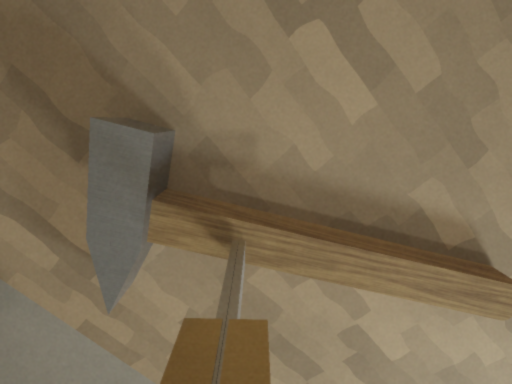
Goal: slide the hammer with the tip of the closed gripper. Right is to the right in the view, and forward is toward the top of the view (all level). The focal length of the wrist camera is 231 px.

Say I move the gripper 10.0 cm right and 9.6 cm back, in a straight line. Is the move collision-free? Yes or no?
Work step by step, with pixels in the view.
Path of the gripper's tip: (238, 250) to (378, 365)
Height above the table: 2.7 cm to 2.7 cm
Nothing is in the way.
Answer: Yes
